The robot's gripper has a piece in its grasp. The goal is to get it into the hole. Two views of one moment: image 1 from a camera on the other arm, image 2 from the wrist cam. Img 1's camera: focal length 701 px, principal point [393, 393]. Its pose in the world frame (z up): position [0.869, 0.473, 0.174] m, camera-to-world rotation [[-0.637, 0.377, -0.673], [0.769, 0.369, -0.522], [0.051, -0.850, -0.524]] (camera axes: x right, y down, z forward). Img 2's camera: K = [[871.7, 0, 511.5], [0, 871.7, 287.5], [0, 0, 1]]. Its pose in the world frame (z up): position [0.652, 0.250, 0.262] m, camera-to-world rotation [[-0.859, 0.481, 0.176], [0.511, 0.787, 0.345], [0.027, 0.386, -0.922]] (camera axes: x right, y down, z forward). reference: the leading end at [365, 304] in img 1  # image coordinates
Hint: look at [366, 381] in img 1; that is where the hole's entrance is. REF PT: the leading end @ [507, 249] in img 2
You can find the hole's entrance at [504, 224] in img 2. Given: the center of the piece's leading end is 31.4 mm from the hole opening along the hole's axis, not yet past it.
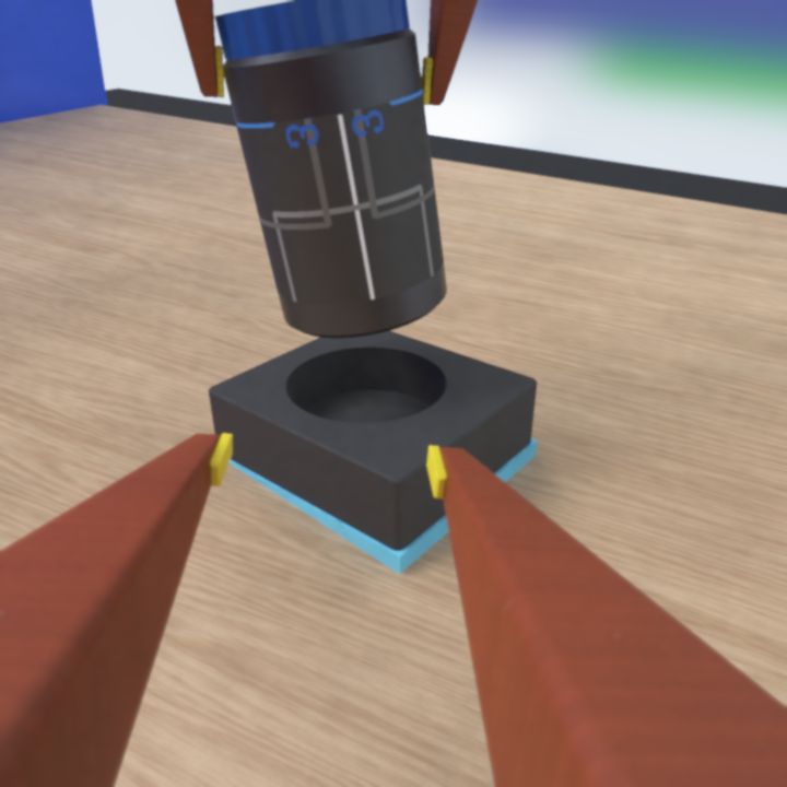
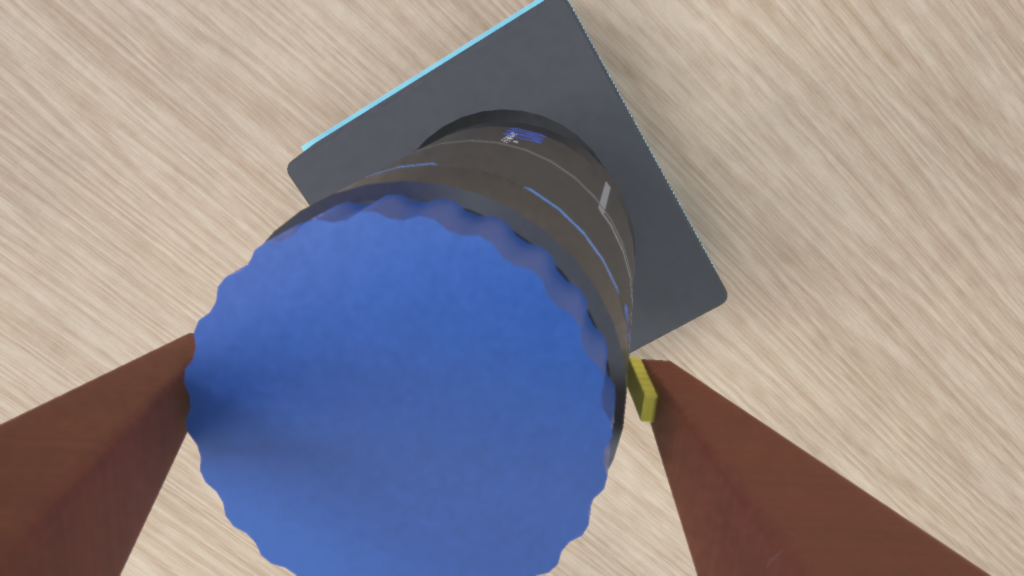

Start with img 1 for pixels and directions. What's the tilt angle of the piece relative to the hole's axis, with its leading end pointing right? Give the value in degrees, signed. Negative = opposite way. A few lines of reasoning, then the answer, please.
Leading end at [365, 304]
50 mm back along its center line: [340, 168]
If it were straight, that would be at [362, 167]
The difference has a component of 21.5 px left
At about 2.94 px/mm, that's 21.5 / 2.94 = 7.3 mm
Its tail end leans asin(7.3 / 50) = 8° that way, so its leading end points right
Answer: 8

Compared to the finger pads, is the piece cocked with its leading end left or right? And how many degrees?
right, 12°

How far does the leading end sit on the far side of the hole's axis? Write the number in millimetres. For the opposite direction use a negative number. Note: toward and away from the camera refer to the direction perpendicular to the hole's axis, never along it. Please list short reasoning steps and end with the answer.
Img 1: leading end at [365, 304], hole at [366, 381]
Img 2: leading end at [507, 249], hole at [504, 224]
Let g be the gap along the axis, d the offset away from img 1's camera, and s the offset to the right in img 1
s ≈ 0.6 mm
In img 1 it looks 28.8 mm out along the axis: 0.88 g + 0.47 d = 28.8
In img 2 it looks 6.0 mm out along the axis: 0.26 g - 0.94 d + 0.22 s = 6.0
Solving: g = 31.4 mm, d = 2.4 mm
Answer: 2.4
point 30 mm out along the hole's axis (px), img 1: [364, 310]
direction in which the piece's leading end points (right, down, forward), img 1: [0.15, 0.86, 0.48]
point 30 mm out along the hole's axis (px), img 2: [502, 255]
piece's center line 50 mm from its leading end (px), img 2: [466, 311]
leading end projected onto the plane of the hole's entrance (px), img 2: [509, 217]
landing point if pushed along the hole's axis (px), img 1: [367, 378]

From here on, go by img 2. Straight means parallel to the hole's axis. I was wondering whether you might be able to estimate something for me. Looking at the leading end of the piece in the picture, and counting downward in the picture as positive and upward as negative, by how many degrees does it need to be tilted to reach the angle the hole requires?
-3°

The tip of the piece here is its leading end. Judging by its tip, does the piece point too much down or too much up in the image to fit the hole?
down
